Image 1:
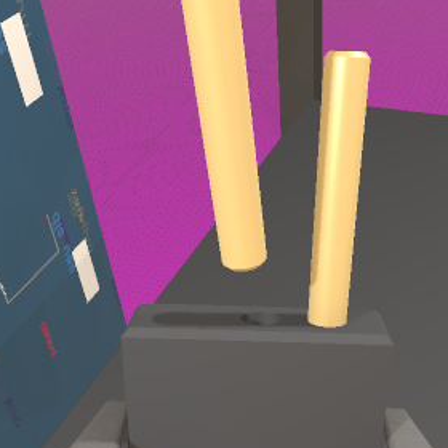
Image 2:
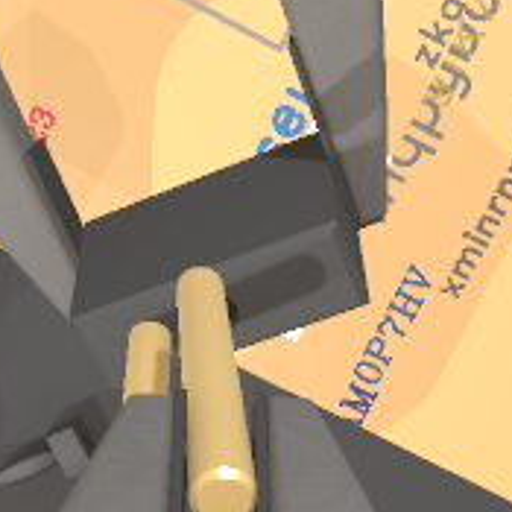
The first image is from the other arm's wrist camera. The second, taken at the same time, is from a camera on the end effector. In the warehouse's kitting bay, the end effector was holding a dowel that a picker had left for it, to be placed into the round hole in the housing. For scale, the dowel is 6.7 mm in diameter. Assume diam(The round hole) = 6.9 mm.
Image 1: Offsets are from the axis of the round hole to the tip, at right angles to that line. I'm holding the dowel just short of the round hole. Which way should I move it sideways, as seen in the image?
Right.

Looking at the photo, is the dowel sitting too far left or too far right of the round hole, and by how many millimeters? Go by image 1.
Too far left, 2.7 mm

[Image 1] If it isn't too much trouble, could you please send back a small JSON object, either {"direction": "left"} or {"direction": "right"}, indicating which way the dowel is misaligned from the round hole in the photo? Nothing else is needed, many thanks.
{"direction": "left"}

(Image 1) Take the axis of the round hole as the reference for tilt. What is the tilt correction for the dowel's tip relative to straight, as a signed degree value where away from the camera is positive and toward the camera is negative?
-11°

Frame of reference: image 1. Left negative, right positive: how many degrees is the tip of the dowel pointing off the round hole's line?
8°

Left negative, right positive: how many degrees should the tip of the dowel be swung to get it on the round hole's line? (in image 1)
-8°

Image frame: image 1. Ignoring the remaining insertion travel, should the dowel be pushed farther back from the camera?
Yes.

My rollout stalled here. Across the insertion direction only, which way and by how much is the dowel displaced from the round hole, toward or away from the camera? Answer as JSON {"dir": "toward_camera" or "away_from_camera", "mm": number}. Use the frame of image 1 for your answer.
{"dir": "toward_camera", "mm": 12.1}
